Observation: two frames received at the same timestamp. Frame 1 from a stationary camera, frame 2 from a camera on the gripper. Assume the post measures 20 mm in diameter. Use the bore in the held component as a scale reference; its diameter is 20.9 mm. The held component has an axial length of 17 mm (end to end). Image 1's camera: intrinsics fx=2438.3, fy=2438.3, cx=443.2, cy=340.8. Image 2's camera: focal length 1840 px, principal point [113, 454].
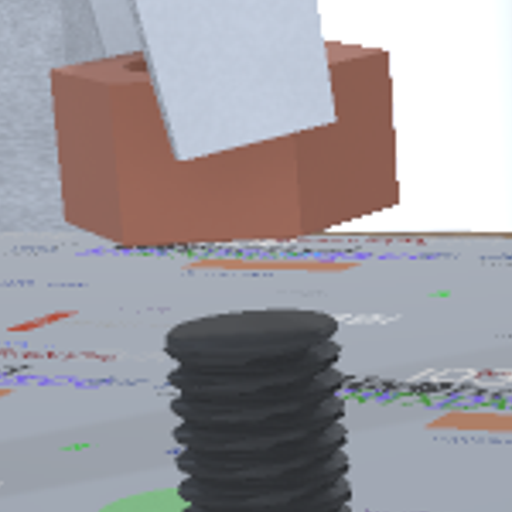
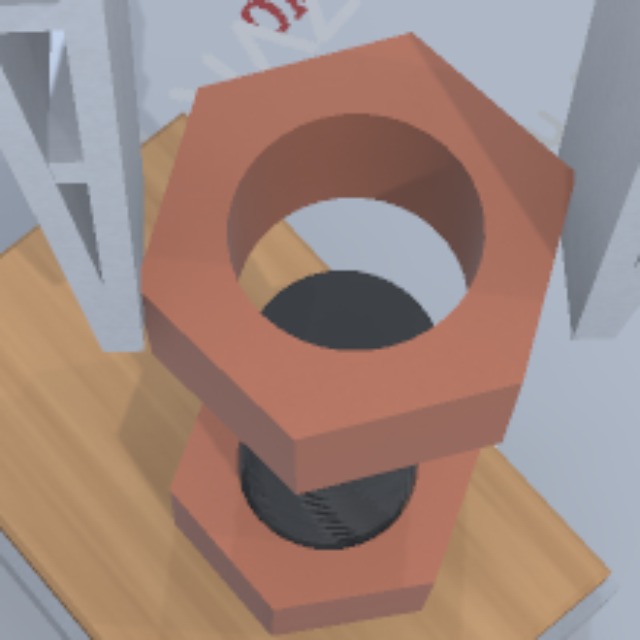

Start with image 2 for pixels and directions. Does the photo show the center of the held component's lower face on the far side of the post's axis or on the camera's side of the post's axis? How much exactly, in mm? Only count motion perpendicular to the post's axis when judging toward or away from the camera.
far side, 1.1 mm
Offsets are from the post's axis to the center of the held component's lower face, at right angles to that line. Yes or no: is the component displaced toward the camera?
No
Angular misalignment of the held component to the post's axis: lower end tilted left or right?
right
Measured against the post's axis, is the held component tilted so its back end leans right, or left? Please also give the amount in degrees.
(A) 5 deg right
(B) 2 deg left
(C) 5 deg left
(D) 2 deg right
B
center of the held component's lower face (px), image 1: [231, 214]
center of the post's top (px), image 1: [251, 325]
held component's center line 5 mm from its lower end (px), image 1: [228, 169]
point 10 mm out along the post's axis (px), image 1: [243, 236]
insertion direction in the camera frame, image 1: [0.07, 0.98, 0.20]
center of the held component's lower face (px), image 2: [351, 304]
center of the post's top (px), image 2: [343, 360]
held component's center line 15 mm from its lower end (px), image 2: [354, 239]
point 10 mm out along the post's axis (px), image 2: [349, 325]
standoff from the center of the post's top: 12.5 mm
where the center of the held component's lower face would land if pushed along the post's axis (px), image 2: [343, 349]
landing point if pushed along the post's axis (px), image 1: [241, 326]
